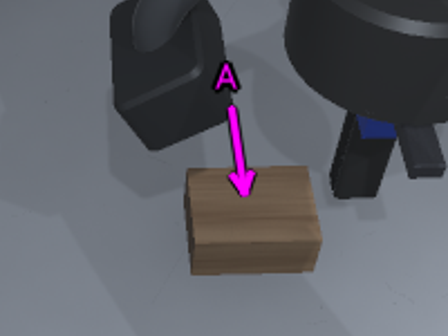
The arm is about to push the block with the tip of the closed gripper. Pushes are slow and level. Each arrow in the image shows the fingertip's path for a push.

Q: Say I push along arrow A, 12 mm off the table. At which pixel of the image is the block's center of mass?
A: [249, 220]

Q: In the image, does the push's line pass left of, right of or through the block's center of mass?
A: Through it

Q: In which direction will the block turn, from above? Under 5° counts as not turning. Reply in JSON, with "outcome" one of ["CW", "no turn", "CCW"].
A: {"outcome": "no turn"}
